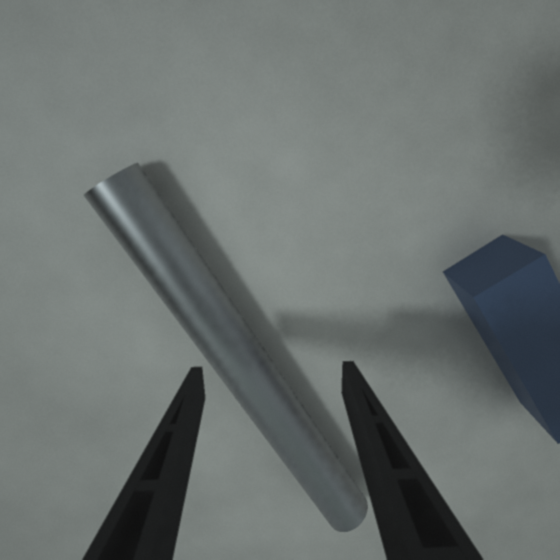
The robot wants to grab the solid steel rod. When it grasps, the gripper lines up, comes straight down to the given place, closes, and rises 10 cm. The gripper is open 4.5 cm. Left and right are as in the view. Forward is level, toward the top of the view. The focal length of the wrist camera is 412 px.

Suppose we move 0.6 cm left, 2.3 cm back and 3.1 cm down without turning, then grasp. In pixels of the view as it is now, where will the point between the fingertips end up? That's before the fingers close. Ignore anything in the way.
[256, 382]

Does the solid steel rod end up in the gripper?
No
